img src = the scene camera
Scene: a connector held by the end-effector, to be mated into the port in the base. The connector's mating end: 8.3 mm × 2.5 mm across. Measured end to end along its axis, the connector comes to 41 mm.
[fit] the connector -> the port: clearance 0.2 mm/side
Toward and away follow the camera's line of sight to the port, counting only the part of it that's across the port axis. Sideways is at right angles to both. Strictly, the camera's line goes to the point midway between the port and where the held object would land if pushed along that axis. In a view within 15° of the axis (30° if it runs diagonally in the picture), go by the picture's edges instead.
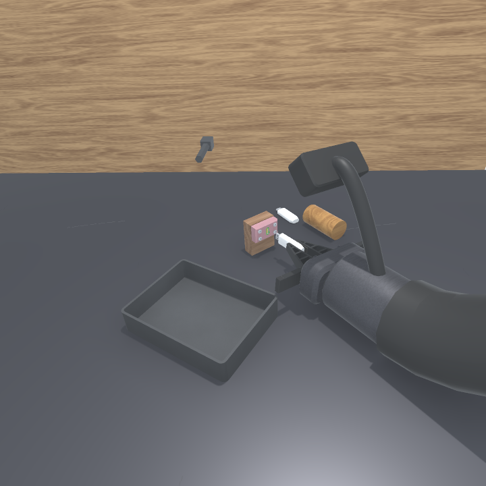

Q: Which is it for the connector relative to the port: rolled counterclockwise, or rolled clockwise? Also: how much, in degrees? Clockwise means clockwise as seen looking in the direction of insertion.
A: Can't tell exactly from this view: probably between 51 degrees clockwise and 0 degrees. A closer look or another angle would help.
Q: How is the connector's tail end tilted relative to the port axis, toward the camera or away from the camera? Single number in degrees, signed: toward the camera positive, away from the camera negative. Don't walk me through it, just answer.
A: -5
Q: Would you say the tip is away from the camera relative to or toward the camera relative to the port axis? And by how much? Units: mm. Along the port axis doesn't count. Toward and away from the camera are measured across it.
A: Away, 2 mm
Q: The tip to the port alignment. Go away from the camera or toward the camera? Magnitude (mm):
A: Toward, 2 mm
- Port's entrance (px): (267, 231)
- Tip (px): (276, 235)
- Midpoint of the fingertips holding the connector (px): (292, 244)
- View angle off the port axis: 49 degrees
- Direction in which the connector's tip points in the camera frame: [-0.64, -0.45, 0.62]
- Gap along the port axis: 13 mm
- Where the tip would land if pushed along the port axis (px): (269, 230)
